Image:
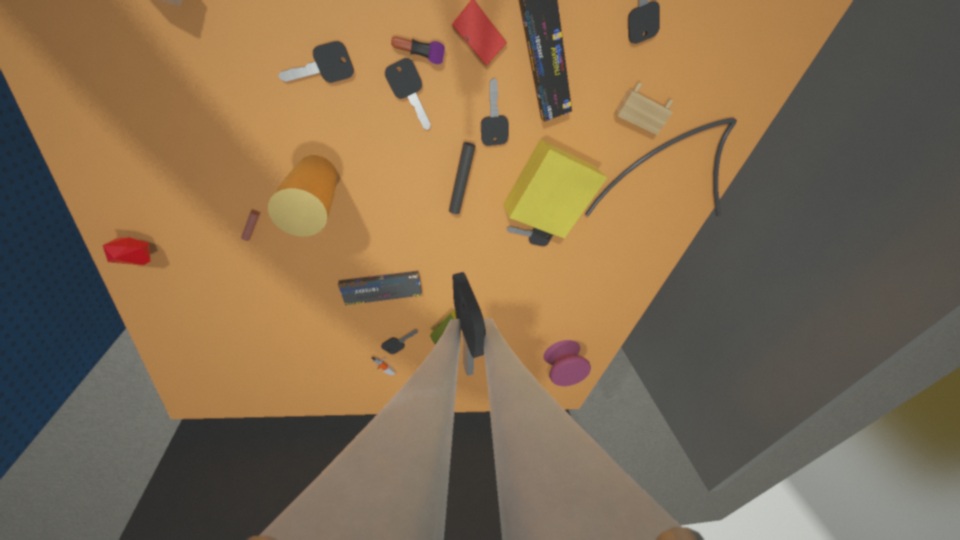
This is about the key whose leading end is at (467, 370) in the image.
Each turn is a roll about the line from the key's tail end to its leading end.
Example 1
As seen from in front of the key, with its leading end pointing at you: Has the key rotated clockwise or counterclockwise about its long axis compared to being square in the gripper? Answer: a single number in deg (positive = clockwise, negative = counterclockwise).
+18
